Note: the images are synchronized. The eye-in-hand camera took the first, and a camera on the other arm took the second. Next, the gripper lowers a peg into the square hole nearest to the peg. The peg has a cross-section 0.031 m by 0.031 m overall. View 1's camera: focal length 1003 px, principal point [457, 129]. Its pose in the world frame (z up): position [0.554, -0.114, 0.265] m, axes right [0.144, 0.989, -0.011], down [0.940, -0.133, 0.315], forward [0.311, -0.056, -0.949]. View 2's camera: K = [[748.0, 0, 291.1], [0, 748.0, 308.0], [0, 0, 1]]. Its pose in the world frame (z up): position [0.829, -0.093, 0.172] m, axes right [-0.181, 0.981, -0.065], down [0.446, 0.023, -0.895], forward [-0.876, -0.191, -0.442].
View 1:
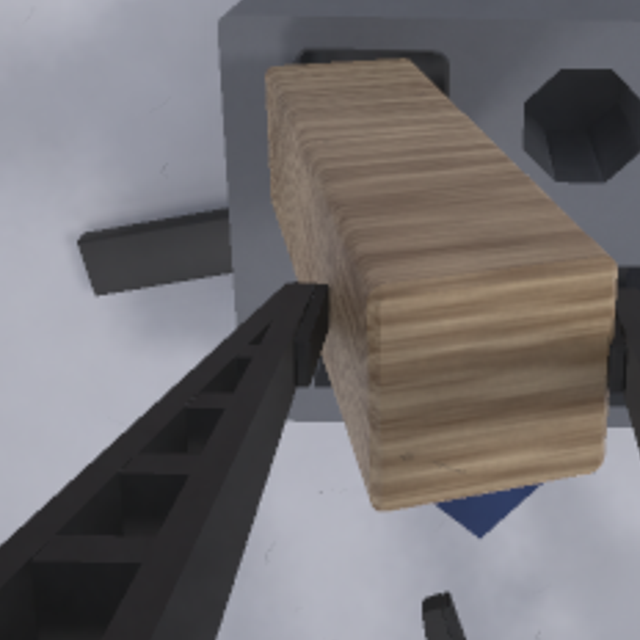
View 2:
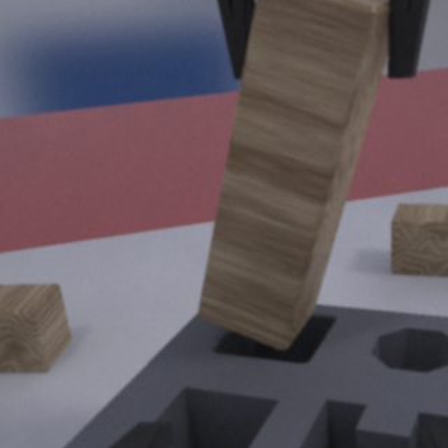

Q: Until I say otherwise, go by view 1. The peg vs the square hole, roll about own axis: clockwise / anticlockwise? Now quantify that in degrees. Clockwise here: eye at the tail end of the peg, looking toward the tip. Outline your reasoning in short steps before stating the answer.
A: Across its tip, its midline runs from [273, 136] to [406, 126]
Matched to the square hole, that would run from [273, 136] to [406, 126]
So it's rolled about 0°
So: 0 degrees
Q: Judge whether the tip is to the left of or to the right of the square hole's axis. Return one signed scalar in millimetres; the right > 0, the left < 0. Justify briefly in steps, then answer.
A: Tip at [341, 131], square hole at [372, 123]
Gap along the axis ≈ 6.3 mm
Pushed straight in, it lands at [344, 122]
Its miss has a component of 26.9 px to the left
Scale that way ≈ 4.59 px/mm
Offset = 26.9 / 4.59 = 5.9 mm
So: -5.9
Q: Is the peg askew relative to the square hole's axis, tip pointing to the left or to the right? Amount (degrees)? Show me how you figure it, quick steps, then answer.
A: Tip at [341, 131]
50 mm back along its center line: [395, 222]
If it were straight, that would be at [304, 227]
The difference has a component of 85.2 px to the right
At about 6.02 px/mm, that's 85.2 / 6.02 = 14.2 mm
Its tail end leans asin(14.2 / 50) = 16° that way, so its tip points to the left
So: Left, 16 degrees
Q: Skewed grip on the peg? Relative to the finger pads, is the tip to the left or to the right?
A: Left
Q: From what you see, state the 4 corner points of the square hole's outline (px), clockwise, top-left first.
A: [297, 51], [445, 54], [444, 192], [302, 189]
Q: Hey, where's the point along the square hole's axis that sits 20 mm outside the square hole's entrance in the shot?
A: [363, 154]
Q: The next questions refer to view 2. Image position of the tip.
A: [257, 314]
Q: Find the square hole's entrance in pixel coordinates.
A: [276, 333]
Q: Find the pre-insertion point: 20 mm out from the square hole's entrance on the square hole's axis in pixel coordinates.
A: [271, 277]
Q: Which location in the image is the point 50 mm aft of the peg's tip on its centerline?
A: [291, 173]
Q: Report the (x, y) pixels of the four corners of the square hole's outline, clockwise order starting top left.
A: [250, 307], [336, 316], [306, 363], [212, 351]
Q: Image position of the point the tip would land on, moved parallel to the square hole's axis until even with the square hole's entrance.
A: [259, 331]
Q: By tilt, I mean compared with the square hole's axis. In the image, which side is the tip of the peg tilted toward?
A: Left
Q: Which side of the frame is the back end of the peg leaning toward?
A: Right
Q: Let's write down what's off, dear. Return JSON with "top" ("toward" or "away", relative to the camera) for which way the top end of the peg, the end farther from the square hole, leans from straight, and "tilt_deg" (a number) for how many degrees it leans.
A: {"top": "toward", "tilt_deg": 7}
